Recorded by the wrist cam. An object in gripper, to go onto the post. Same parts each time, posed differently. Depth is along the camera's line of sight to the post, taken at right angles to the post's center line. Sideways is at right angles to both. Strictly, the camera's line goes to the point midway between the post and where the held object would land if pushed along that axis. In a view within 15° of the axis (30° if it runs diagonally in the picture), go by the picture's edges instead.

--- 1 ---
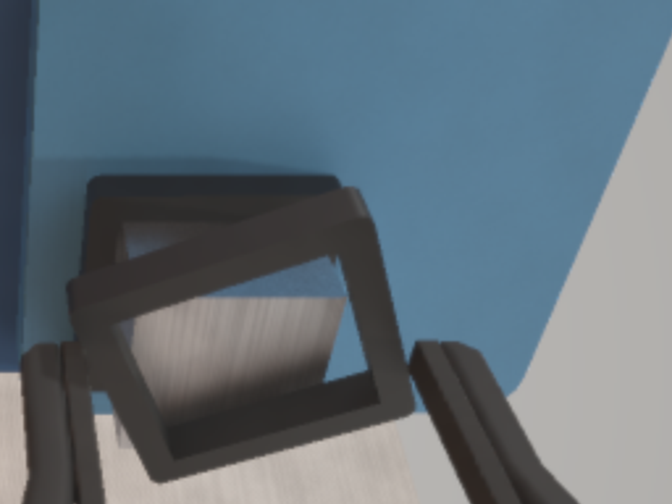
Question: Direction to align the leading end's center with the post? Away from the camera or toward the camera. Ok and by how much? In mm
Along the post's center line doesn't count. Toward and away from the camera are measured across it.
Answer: away, 7.4 mm

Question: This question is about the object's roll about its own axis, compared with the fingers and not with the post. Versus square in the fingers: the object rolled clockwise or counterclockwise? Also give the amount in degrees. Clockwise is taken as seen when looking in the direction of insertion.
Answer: counterclockwise, 24°

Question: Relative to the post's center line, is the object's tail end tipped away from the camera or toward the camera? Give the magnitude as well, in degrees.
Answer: away, 5°

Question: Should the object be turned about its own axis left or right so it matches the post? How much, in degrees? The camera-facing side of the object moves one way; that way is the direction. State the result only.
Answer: right, 24°

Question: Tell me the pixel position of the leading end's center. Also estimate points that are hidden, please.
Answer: (240, 332)

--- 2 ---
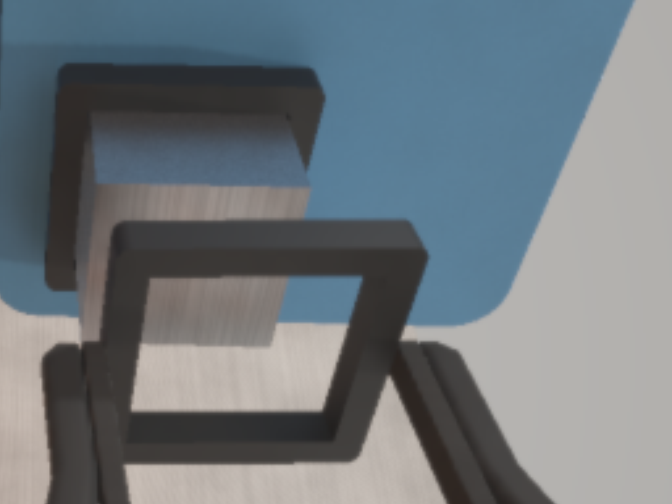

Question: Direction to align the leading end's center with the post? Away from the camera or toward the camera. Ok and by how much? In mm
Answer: toward, 3.8 mm

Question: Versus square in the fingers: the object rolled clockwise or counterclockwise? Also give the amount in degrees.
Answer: 0°

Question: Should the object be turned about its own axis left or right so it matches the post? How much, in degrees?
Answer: 0°

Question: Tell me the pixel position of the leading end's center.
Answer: (238, 333)

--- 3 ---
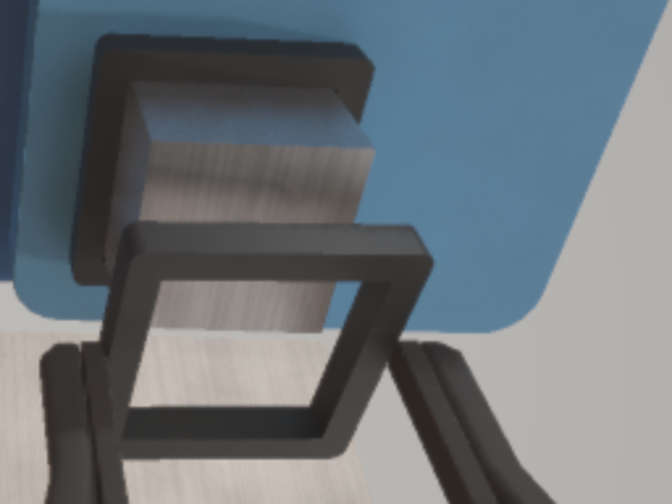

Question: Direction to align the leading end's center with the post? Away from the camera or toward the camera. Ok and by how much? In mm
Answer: toward, 8.6 mm

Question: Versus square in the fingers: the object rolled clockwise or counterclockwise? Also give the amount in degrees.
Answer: clockwise, 4°

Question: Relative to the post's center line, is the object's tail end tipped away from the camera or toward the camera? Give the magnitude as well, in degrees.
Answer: away, 9°

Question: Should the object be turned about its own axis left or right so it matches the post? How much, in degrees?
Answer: left, 1°

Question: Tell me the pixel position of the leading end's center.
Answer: (236, 332)

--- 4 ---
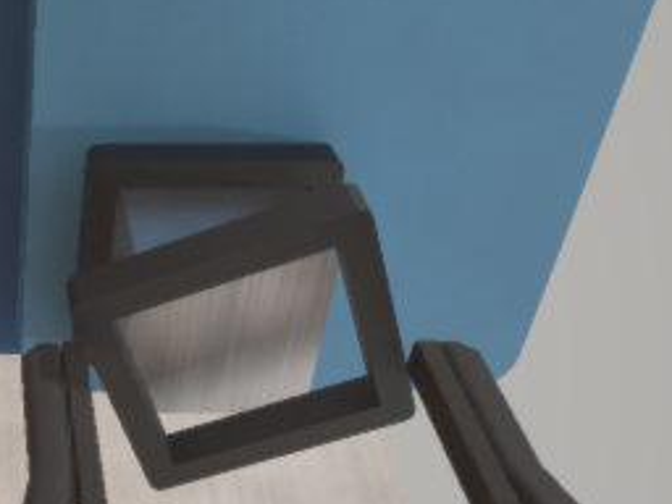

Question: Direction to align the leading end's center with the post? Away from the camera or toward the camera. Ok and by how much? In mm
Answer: away, 4.5 mm

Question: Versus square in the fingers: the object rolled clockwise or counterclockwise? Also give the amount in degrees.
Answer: counterclockwise, 23°

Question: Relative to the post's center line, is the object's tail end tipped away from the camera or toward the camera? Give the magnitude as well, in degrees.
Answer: away, 4°

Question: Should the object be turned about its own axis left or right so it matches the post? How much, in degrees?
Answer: right, 23°

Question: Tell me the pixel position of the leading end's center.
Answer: (240, 334)

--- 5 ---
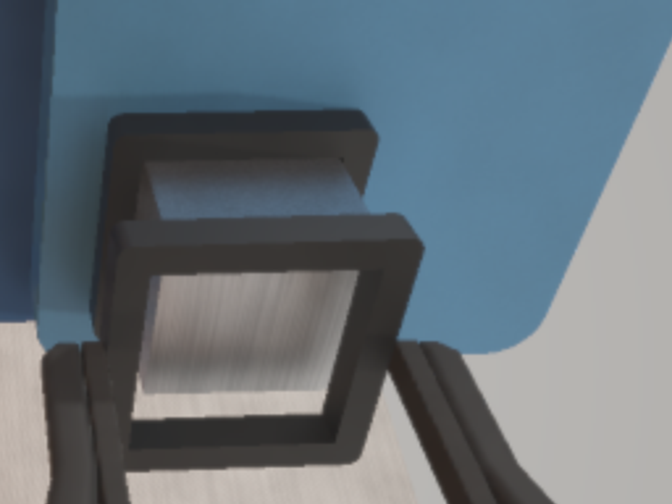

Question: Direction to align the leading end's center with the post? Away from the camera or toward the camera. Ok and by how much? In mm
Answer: away, 1.8 mm

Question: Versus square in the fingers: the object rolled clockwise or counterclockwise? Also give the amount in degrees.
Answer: 0°

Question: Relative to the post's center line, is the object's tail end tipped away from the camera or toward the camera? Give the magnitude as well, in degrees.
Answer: toward, 3°

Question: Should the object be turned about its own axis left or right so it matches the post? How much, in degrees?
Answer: 0°

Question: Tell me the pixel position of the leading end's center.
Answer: (236, 335)

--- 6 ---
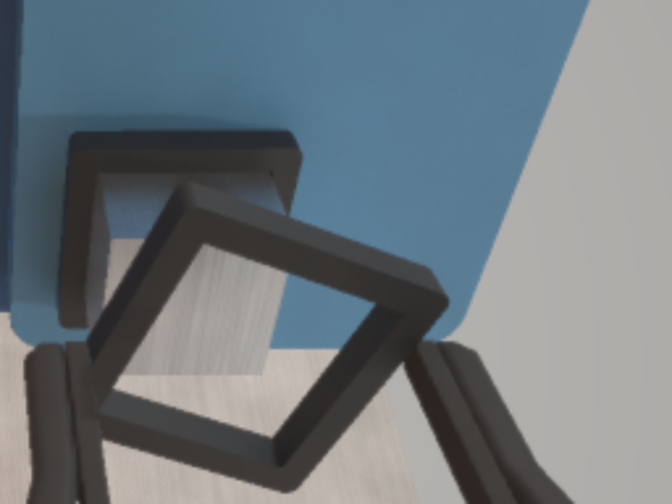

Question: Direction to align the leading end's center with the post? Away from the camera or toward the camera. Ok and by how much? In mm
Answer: away, 11.3 mm

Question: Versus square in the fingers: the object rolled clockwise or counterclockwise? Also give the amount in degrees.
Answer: clockwise, 21°

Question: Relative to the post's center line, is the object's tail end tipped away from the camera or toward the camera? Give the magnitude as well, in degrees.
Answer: toward, 3°

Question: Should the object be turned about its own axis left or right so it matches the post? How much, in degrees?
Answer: left, 21°

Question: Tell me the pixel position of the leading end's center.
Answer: (236, 335)

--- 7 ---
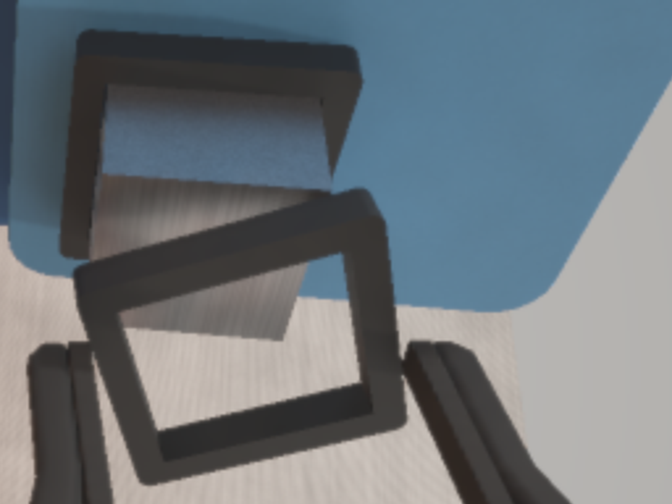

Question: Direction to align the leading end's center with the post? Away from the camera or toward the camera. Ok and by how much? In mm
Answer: toward, 7.2 mm

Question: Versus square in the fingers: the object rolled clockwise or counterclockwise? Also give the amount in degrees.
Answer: counterclockwise, 19°

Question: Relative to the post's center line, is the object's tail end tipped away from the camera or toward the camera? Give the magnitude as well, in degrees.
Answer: toward, 7°

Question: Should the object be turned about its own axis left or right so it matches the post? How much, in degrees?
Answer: right, 19°

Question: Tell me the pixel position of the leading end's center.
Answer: (239, 333)
